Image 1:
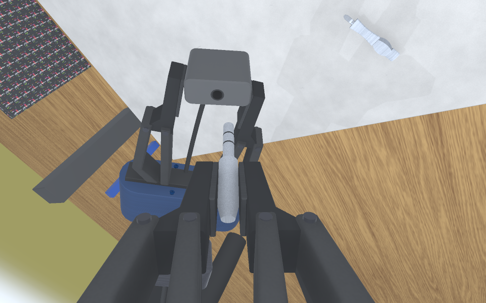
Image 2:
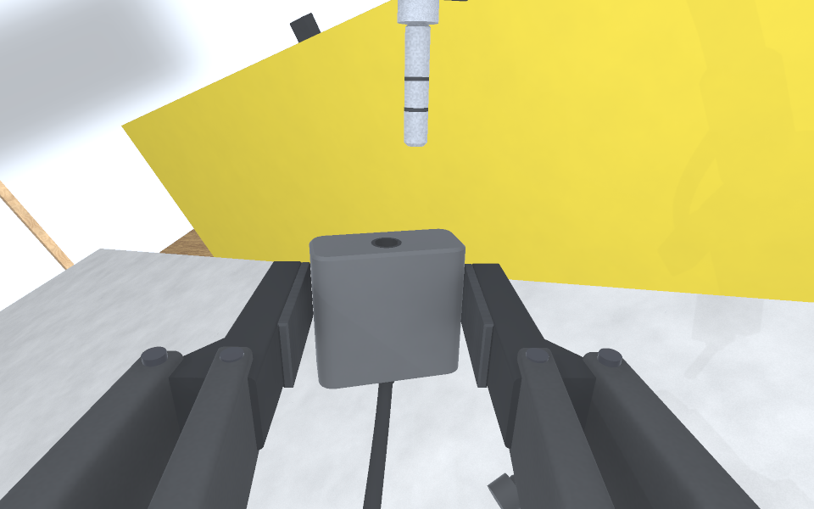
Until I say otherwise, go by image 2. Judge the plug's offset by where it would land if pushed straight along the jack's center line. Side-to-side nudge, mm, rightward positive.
-7.9 mm
